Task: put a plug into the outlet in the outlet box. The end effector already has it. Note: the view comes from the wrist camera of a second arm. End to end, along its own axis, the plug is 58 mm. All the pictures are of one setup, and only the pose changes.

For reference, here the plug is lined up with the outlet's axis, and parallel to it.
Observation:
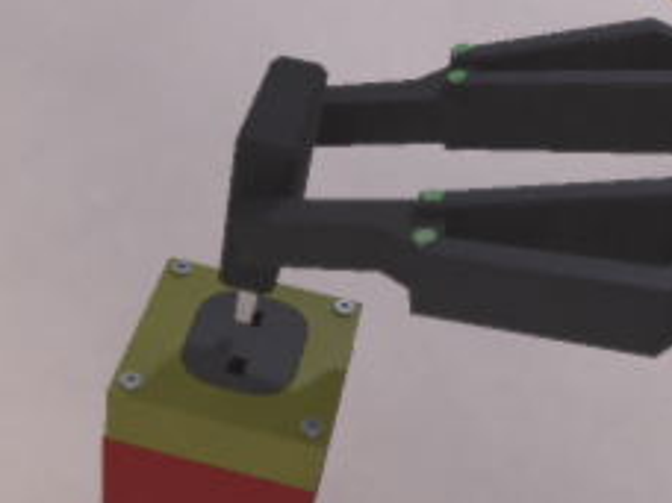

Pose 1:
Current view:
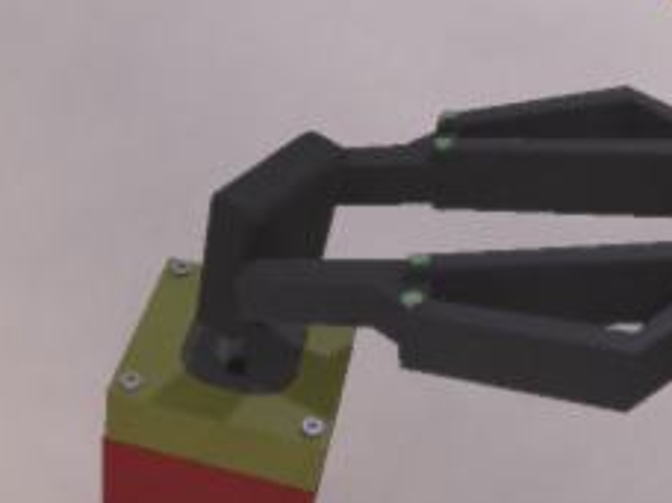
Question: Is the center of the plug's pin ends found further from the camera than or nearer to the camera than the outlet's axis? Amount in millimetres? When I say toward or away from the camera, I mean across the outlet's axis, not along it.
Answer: further, 2.2 mm
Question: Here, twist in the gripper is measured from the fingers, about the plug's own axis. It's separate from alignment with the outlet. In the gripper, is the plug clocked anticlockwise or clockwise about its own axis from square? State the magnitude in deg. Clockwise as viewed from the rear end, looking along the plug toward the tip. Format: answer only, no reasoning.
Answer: clockwise, 25°
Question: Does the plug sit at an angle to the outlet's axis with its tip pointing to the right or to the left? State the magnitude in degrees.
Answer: left, 1°
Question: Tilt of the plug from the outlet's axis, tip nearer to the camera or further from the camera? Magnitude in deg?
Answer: further, 2°
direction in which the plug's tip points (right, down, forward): [-0.10, 0.60, 0.80]

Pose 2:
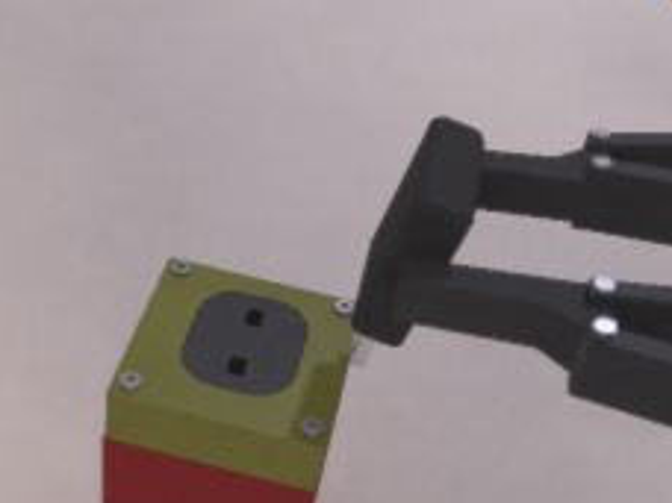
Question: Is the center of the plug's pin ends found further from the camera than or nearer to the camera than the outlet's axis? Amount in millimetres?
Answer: nearer, 1.2 mm
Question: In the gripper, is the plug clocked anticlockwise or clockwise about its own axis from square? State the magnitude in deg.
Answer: 0°
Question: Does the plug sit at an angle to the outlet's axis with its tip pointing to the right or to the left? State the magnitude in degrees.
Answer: left, 10°
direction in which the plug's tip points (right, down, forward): [-0.26, 0.59, 0.76]

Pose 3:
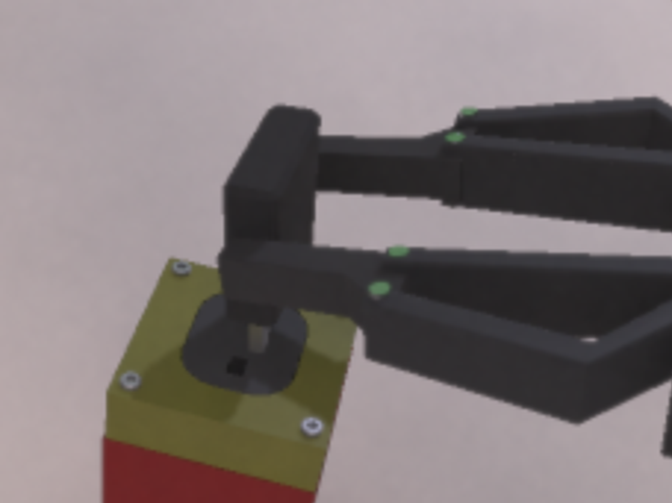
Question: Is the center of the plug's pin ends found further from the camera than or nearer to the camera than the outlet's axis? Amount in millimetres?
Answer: further, 6.1 mm
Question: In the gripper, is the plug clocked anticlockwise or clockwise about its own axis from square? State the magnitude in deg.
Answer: anticlockwise, 4°
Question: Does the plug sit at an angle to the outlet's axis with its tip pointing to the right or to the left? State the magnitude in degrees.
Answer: right, 7°
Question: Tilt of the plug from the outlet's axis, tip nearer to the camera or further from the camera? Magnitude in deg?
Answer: nearer, 1°
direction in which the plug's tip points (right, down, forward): [0.03, 0.65, 0.76]

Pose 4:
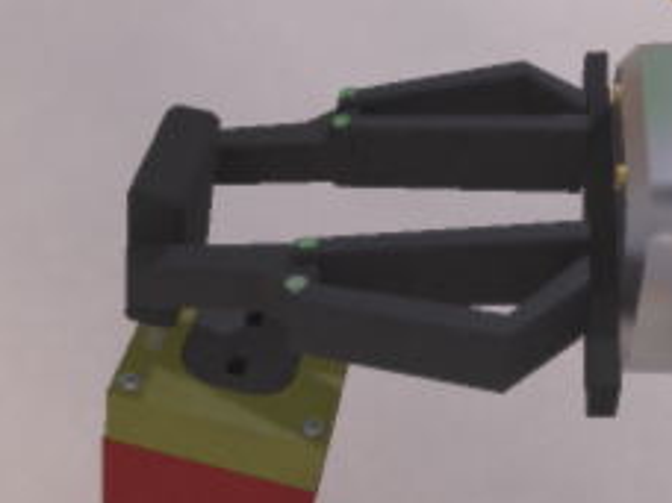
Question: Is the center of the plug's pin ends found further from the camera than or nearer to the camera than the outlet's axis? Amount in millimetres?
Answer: further, 4.5 mm
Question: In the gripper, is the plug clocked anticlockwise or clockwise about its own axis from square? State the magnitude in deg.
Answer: 0°
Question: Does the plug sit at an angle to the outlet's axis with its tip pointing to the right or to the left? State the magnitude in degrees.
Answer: 0°
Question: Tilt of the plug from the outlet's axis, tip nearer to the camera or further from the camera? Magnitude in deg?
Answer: further, 1°
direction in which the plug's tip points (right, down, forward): [-0.09, 0.61, 0.79]

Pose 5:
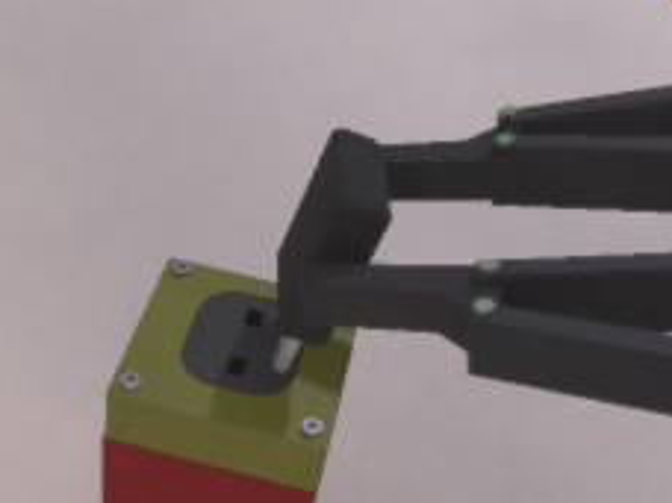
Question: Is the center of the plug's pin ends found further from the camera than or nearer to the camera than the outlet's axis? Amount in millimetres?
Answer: nearer, 1.1 mm
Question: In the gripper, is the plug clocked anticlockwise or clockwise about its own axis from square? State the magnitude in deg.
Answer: anticlockwise, 9°
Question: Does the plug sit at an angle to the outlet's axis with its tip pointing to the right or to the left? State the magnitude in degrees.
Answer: left, 12°
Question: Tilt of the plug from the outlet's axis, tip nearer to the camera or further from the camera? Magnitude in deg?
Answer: nearer, 8°
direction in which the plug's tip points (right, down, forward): [-0.32, 0.67, 0.67]

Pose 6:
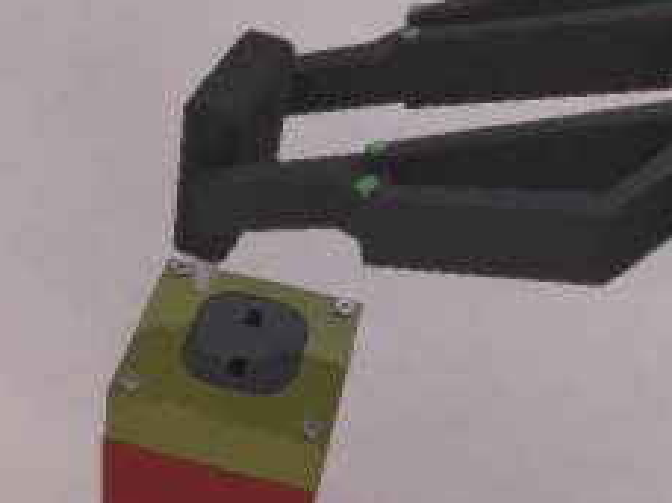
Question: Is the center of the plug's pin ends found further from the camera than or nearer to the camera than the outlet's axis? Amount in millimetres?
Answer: further, 8.0 mm
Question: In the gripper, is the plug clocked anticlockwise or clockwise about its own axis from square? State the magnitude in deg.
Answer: clockwise, 7°
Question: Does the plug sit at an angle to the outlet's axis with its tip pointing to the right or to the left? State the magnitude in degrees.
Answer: 0°
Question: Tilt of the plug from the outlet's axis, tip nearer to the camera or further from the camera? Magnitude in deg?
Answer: 0°
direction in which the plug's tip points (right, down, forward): [-0.09, 0.63, 0.78]

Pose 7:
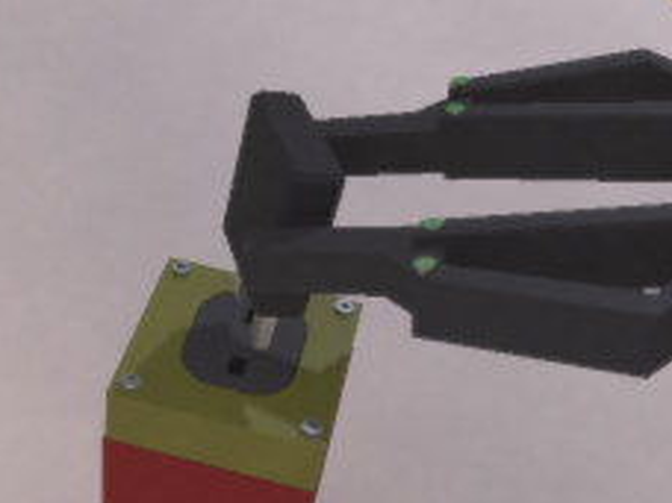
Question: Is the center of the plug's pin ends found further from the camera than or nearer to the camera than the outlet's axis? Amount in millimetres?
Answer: nearer, 0.1 mm
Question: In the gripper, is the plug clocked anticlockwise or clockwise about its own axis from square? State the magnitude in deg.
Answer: anticlockwise, 26°
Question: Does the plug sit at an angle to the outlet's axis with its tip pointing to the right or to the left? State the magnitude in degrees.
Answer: left, 4°
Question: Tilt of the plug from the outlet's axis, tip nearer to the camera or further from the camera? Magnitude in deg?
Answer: nearer, 5°
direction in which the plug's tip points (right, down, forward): [-0.18, 0.67, 0.72]
